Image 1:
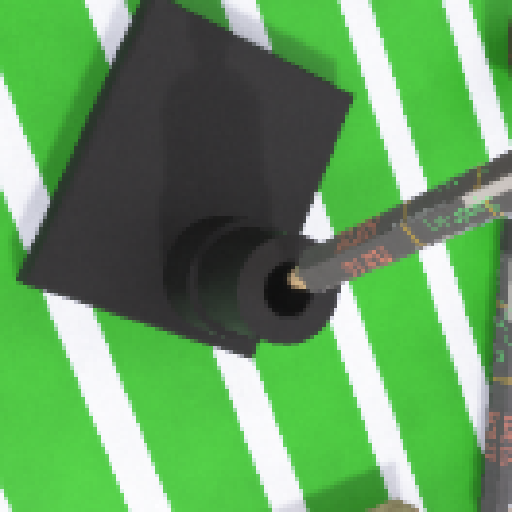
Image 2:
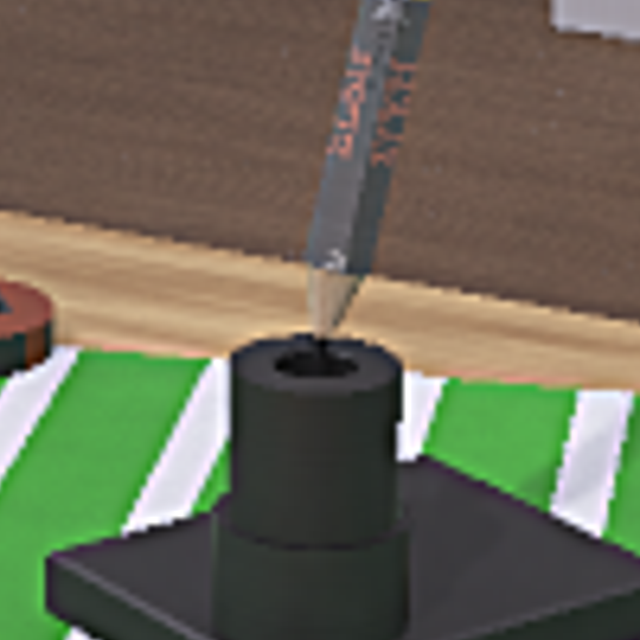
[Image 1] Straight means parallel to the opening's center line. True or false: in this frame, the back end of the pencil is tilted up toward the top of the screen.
True
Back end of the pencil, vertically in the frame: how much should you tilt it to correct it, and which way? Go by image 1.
18°, down
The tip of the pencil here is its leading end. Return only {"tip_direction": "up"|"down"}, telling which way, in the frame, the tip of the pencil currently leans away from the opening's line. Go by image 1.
{"tip_direction": "down"}
